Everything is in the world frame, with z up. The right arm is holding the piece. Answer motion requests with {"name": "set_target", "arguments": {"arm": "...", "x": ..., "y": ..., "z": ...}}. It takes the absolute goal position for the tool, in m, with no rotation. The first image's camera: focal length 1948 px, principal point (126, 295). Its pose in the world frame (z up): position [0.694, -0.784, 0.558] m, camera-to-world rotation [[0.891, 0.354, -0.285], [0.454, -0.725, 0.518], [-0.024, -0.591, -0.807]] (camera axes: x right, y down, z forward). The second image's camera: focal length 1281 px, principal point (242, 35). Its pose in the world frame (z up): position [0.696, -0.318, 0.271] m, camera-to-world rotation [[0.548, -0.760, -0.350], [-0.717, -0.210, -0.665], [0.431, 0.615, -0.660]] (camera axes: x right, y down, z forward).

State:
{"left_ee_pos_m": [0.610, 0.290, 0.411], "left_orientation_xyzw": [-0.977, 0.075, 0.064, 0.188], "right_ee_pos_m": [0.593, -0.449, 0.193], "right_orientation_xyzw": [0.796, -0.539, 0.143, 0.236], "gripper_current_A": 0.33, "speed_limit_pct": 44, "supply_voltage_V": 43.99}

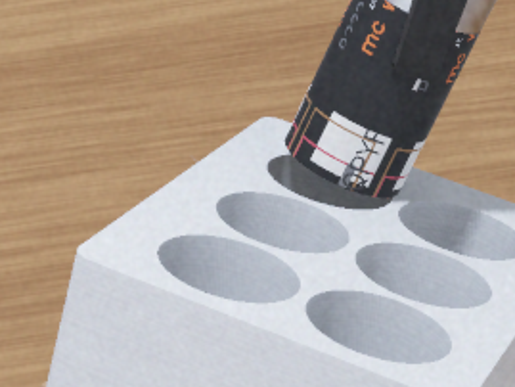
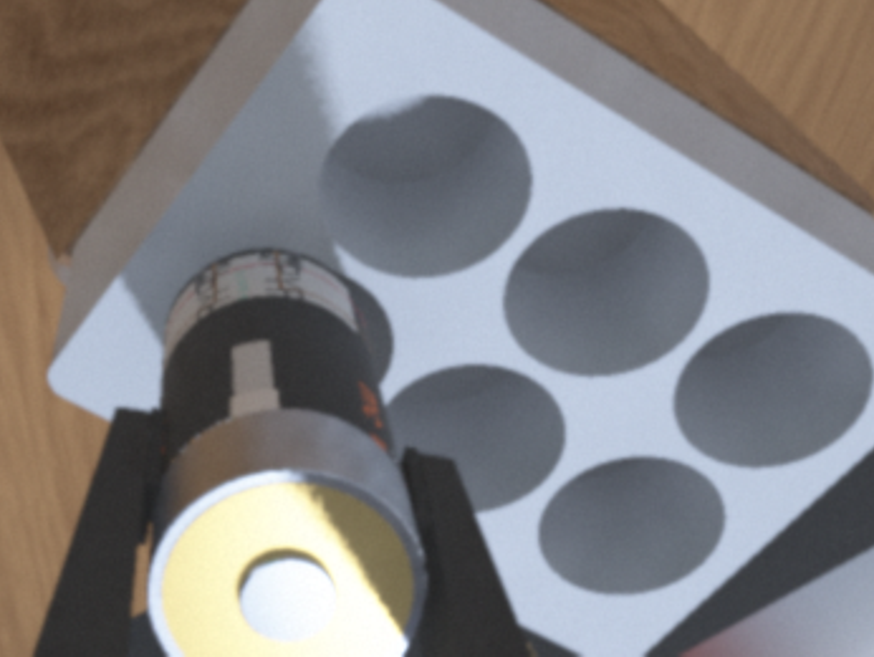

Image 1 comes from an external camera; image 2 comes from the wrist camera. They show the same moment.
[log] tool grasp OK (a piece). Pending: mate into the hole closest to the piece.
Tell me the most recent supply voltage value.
43.99 V
